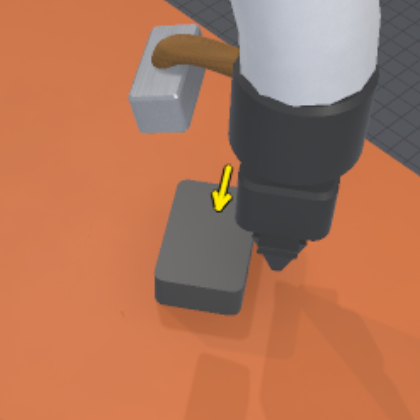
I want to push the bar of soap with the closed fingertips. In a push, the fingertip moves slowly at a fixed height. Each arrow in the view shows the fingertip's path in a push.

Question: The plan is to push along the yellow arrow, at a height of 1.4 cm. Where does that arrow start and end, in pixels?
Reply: From [228, 167] to [218, 208]

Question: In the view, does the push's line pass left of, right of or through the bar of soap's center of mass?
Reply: Through it

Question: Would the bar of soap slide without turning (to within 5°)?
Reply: Yes
